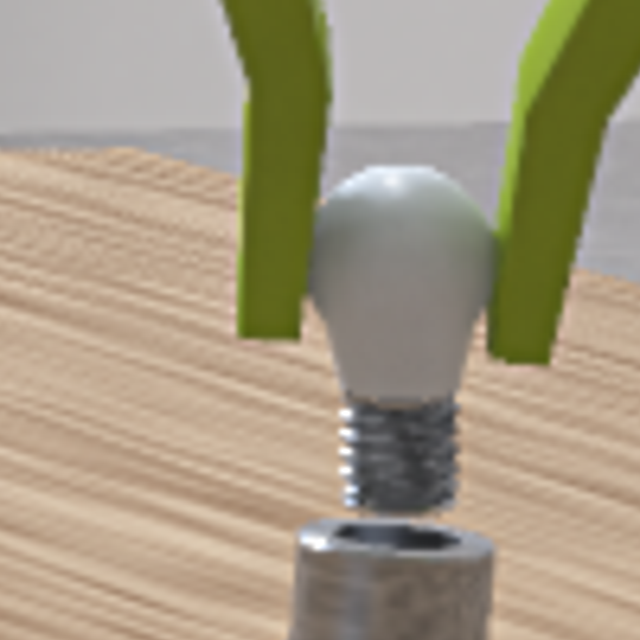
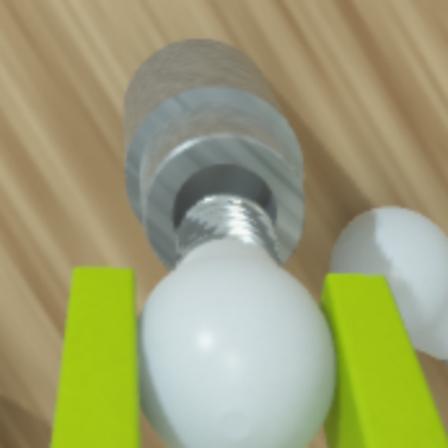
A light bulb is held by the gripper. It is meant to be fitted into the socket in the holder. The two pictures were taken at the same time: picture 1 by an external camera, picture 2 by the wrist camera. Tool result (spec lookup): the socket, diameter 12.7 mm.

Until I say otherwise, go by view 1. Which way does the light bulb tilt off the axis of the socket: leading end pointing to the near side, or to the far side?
far side

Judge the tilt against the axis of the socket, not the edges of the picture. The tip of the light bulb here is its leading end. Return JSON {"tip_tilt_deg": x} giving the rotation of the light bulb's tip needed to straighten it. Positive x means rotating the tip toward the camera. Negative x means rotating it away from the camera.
{"tip_tilt_deg": 2}

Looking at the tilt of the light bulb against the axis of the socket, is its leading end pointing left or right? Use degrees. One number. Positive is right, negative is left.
5

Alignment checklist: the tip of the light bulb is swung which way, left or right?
right
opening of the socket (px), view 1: (397, 536)
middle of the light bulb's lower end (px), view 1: (400, 505)
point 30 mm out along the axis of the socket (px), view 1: (421, 239)
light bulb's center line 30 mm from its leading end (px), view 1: (399, 207)
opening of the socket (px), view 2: (224, 214)
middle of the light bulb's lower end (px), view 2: (226, 239)
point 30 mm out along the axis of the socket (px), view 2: (259, 348)
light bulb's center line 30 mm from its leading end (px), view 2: (233, 395)
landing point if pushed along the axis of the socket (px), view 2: (223, 227)
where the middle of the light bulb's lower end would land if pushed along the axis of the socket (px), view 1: (398, 540)

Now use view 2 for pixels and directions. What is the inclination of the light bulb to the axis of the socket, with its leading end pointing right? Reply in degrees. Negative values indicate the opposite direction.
5

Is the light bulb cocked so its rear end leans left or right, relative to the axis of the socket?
left
